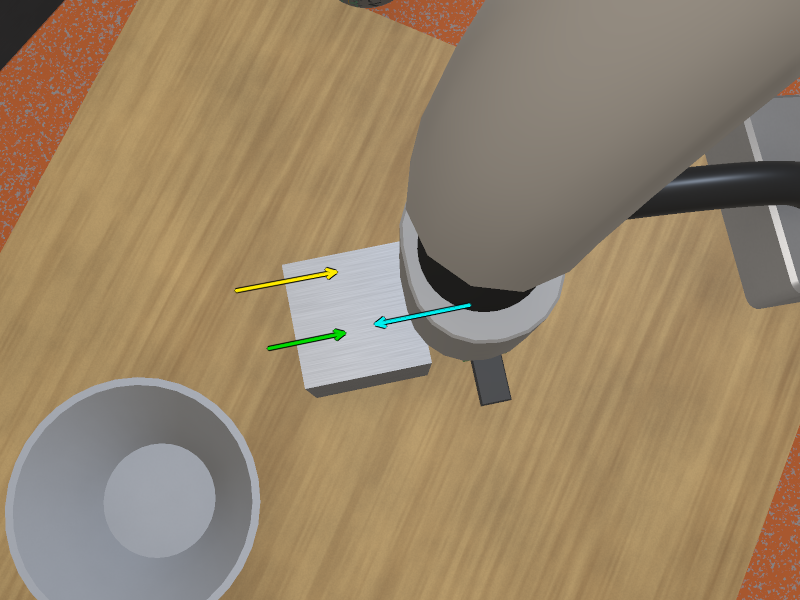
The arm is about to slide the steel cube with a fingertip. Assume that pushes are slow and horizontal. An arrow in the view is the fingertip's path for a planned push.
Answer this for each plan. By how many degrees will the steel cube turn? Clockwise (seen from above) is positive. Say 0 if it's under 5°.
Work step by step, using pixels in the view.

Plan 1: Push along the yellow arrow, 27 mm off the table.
Center of mass: [358, 323]
Path: [236, 290] to [335, 272]
Looking along the push, its line passes 27 mm left of the center of mass.
Pushing on the left turns it clockwise.
Answer: 20
